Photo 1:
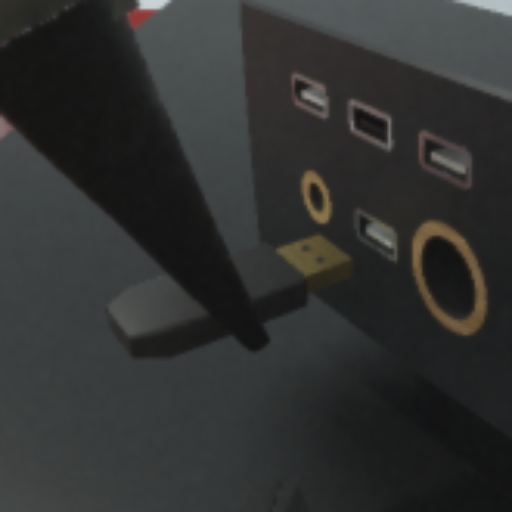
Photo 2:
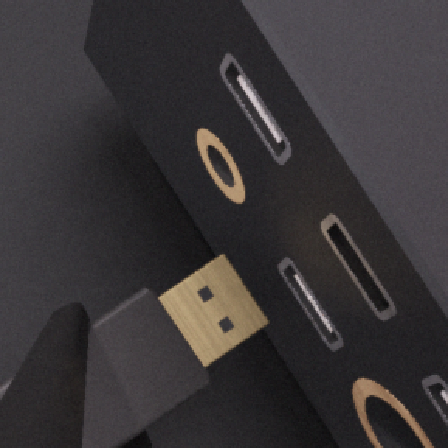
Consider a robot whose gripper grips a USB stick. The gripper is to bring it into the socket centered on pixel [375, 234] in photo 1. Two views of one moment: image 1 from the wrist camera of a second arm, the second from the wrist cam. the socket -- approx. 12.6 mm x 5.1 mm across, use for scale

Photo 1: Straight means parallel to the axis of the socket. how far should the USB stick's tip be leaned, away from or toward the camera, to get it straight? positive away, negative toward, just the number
-2°

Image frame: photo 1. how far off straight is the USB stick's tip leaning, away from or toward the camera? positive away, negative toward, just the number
+2°

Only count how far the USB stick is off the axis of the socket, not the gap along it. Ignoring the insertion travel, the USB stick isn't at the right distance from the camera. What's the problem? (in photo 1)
It's too far from the camera.

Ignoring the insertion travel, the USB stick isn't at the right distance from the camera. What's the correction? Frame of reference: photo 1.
Bring it closer to the camera.

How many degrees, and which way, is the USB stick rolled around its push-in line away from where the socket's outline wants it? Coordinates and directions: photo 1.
6° clockwise.

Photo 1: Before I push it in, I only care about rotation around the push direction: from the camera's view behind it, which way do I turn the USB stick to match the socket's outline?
Counterclockwise

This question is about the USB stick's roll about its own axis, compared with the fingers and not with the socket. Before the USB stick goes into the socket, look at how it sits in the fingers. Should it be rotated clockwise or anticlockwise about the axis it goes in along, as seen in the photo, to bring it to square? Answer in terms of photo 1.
It should be rotated clockwise.
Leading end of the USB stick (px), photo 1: (336, 255)
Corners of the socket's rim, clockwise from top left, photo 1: (357, 212), (393, 234), (394, 257), (359, 235)
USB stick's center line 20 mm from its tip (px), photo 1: (252, 285)
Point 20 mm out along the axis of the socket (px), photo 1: (289, 263)
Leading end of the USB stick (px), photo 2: (243, 289)
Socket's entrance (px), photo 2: (310, 304)
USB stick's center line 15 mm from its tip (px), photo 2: (160, 346)
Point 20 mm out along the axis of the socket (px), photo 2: (194, 379)
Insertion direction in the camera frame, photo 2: [0.83, -0.53, 0.20]
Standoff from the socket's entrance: 5.3 mm
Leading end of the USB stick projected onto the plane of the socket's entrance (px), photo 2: (273, 270)
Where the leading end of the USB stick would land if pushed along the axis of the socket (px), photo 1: (357, 248)
